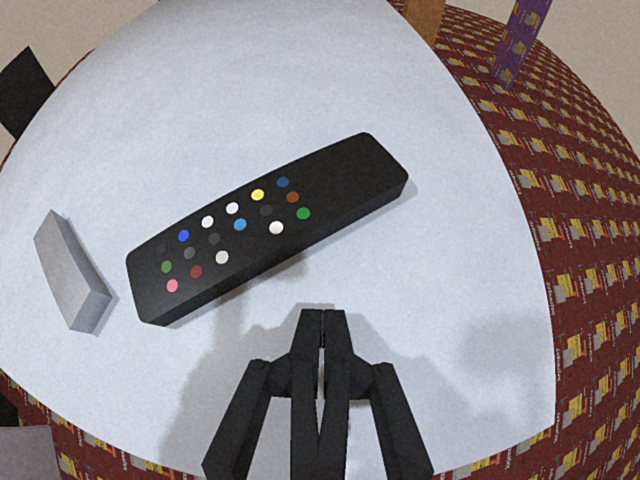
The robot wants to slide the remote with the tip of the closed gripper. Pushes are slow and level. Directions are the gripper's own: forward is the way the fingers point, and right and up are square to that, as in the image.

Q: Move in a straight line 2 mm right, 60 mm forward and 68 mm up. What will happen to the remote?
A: It slides, and turns counterclockwise by about 25° (seen from above).

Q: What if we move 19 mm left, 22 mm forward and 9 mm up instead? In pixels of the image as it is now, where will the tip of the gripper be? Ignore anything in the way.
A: [289, 280]
